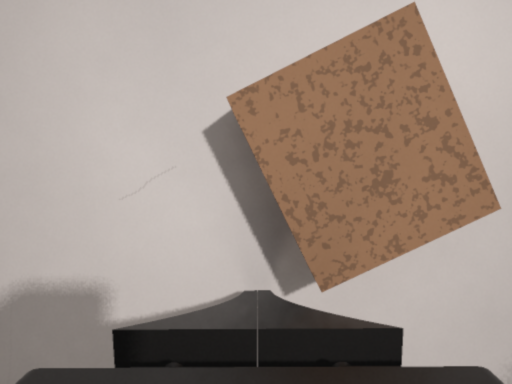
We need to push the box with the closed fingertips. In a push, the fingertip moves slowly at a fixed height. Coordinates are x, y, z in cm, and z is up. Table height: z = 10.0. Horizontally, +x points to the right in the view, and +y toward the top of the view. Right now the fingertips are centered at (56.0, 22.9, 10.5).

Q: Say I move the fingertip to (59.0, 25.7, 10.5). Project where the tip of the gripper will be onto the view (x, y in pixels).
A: (336, 230)

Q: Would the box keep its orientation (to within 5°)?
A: No
